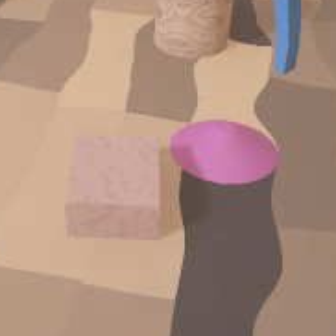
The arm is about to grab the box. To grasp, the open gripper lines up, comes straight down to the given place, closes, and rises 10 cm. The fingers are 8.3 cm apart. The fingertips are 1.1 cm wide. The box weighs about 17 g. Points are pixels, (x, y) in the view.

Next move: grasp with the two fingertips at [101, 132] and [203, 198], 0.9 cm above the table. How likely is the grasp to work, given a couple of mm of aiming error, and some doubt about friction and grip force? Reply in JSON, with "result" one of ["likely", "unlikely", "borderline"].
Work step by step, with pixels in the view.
Way in: clear.
The fingers overlap it by 1.4 cm from their tips.
They meet a corner or a slope.
That's too steep for friction to hold.
Answer: {"result": "unlikely"}
